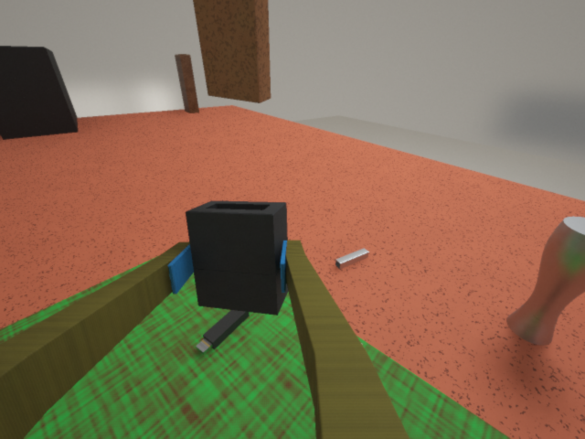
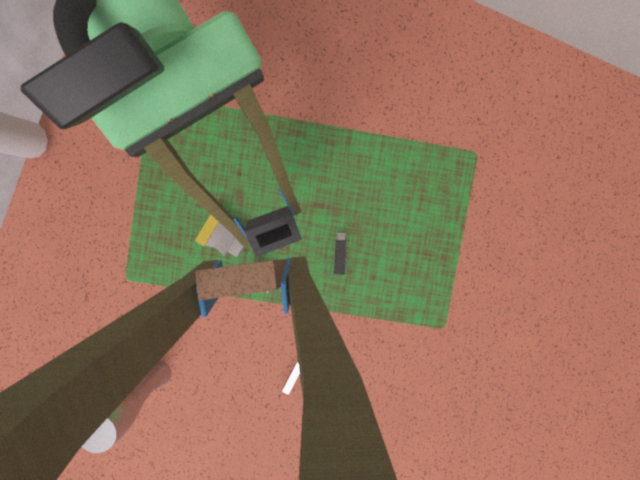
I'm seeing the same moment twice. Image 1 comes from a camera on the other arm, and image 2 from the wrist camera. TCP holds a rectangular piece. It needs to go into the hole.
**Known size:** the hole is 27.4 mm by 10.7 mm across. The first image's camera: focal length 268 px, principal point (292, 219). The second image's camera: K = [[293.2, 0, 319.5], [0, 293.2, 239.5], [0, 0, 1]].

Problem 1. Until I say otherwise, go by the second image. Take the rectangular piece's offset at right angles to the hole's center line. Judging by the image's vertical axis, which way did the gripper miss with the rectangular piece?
Down
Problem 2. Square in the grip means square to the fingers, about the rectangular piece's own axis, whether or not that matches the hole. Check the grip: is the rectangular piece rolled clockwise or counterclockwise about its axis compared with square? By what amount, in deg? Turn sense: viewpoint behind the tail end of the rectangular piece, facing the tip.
Counterclockwise, 5.1°
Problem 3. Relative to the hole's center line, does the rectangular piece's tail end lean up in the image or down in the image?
Up
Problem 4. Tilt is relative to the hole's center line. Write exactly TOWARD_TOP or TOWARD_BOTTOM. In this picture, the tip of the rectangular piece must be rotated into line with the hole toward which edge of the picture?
TOWARD_TOP
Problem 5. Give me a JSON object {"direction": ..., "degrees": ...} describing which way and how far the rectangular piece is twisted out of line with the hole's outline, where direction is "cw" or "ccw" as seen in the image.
{"direction": "cw", "degrees": 12.7}
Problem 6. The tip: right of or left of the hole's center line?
Right
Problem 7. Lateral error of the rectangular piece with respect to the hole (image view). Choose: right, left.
Right
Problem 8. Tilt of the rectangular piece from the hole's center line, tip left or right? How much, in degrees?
Right, 13.0°
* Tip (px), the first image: (239, 96)
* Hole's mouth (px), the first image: (238, 206)
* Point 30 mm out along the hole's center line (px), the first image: (232, 137)
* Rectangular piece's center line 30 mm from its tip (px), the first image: (231, 10)
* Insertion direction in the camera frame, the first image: [0.02, 0.96, 0.28]
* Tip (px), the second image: (282, 266)
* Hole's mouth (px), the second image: (274, 235)
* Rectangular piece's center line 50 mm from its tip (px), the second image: (264, 272)
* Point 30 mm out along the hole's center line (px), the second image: (275, 245)
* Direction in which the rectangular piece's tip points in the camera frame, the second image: [0.05, 0.04, 1.00]
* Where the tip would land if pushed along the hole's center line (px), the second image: (278, 247)
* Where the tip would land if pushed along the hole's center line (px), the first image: (246, 201)
